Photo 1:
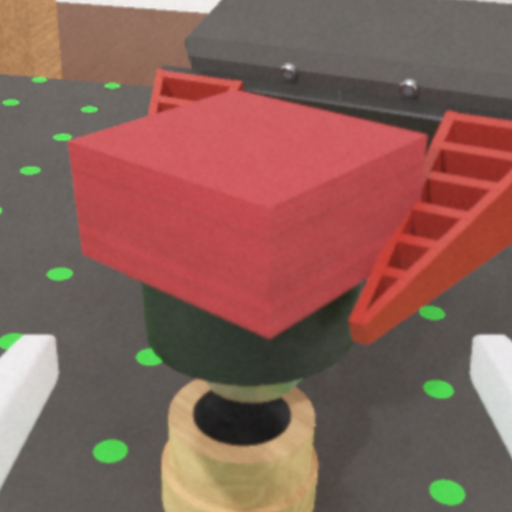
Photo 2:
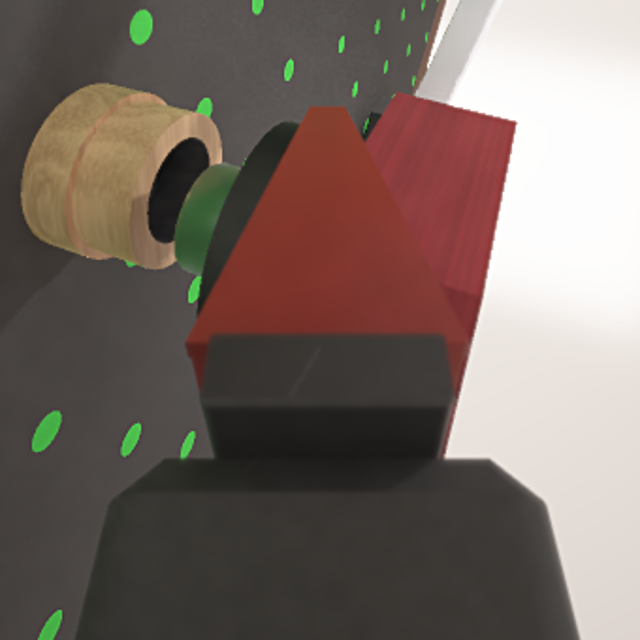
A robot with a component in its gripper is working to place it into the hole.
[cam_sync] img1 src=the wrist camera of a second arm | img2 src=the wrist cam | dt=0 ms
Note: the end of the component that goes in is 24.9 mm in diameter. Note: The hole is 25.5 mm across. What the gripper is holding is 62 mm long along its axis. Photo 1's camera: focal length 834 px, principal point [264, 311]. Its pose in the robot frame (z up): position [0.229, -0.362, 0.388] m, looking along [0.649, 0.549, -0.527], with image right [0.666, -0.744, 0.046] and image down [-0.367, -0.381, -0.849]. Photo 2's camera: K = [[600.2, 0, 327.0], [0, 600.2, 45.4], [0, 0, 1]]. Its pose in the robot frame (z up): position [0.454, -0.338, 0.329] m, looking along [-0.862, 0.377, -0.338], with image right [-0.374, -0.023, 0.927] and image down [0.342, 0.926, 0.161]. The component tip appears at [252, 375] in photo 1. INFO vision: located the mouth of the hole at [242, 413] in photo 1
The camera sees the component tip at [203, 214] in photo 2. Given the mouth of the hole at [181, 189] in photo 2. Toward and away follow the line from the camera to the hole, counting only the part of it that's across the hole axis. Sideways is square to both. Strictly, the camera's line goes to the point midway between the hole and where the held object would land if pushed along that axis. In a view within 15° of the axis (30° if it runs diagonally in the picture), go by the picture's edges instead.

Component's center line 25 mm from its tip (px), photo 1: [250, 288]
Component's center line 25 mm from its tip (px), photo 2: [303, 248]
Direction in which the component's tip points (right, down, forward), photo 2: [-0.93, -0.21, 0.31]
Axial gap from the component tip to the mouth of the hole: 9.2 mm
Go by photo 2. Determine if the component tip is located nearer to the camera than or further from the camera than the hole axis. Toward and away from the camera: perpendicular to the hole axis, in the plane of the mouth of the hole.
Nearer
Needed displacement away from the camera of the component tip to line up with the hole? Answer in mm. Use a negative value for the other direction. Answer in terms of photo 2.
2.6
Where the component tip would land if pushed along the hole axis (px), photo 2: [170, 204]
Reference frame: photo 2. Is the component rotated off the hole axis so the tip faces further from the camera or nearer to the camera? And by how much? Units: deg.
3° nearer
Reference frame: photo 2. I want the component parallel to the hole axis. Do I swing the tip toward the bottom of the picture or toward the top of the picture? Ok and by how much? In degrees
2° down
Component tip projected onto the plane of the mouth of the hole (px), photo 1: [250, 403]
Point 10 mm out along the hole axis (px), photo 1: [243, 382]
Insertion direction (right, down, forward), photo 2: [-0.93, -0.16, 0.34]
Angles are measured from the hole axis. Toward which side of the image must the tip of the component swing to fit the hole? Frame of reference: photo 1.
Left
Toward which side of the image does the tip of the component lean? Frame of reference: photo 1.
Right
